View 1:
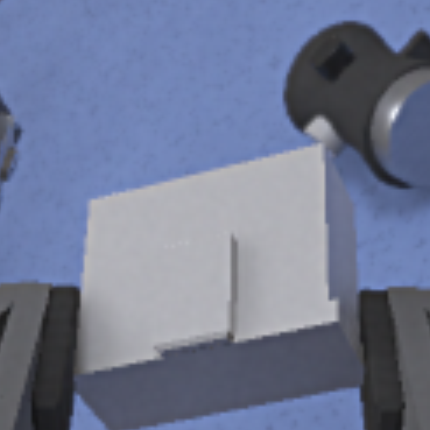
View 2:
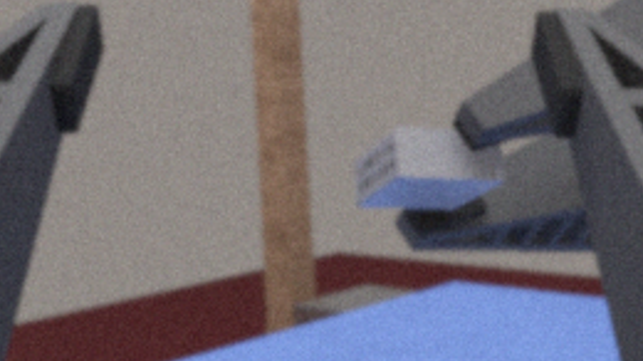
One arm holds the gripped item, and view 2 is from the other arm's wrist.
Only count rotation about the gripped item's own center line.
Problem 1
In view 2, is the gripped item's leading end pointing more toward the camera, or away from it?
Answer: toward
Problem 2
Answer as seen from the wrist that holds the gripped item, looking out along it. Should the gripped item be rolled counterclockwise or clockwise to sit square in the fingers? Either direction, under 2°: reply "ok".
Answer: clockwise
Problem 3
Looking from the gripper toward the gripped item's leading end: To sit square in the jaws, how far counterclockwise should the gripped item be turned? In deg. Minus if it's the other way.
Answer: -21.9
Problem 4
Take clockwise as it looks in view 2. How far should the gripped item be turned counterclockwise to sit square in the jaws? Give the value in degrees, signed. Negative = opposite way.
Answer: +21.9
